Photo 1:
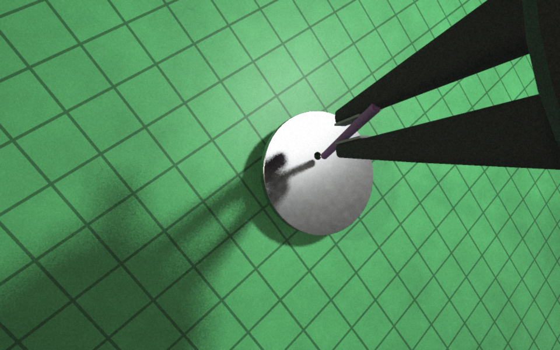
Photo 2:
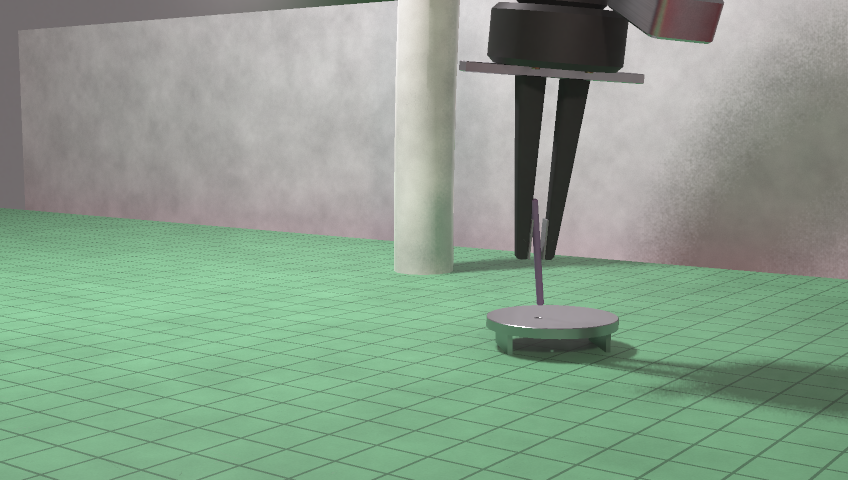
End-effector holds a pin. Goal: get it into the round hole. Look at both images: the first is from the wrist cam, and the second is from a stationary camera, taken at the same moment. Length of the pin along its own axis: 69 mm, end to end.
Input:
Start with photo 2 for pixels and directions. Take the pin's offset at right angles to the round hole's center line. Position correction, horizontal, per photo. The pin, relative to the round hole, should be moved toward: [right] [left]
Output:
Left
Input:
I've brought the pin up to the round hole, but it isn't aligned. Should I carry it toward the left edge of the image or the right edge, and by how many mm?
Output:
The left edge, 1 mm
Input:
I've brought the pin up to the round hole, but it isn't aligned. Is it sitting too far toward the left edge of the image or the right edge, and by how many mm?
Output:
The right edge, 1 mm
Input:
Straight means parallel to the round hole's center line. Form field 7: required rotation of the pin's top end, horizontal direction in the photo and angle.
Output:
Right, 3.7°
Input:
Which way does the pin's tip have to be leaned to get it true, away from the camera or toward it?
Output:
Toward
